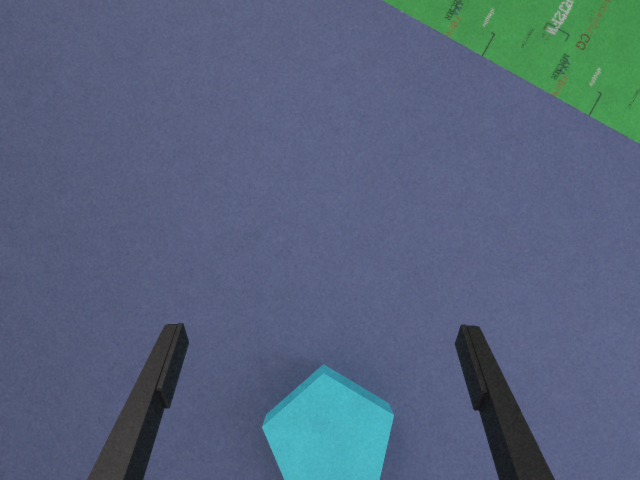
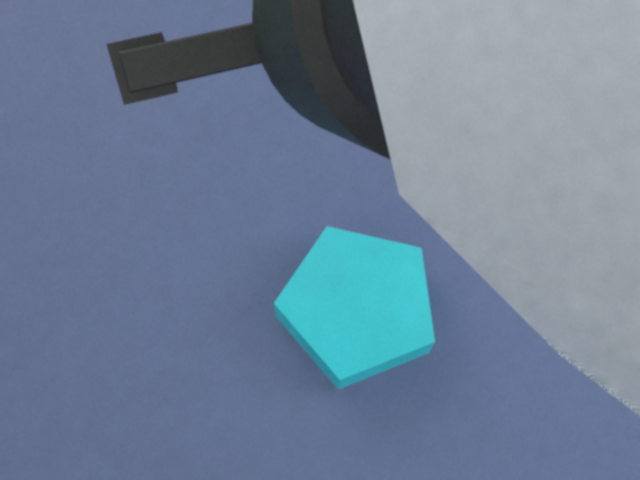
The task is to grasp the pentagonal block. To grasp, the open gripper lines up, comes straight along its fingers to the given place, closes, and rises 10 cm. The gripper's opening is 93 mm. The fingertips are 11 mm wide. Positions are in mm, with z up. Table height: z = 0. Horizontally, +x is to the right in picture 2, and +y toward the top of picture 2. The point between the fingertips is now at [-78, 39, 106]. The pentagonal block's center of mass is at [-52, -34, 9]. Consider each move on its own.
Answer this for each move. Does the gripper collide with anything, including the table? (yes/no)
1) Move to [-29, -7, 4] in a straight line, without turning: yes
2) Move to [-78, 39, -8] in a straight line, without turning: yes
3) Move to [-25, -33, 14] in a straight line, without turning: yes
